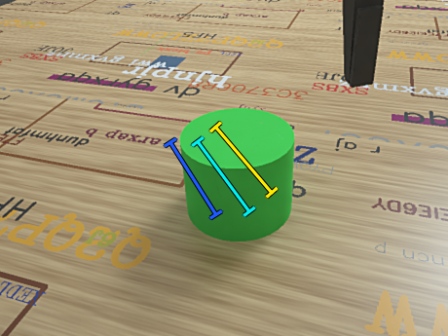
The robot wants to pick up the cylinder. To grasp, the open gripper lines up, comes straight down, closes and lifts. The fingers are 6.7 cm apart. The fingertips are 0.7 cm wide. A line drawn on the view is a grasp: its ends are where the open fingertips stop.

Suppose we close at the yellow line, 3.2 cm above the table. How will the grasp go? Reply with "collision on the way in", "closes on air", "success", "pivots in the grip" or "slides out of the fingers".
success
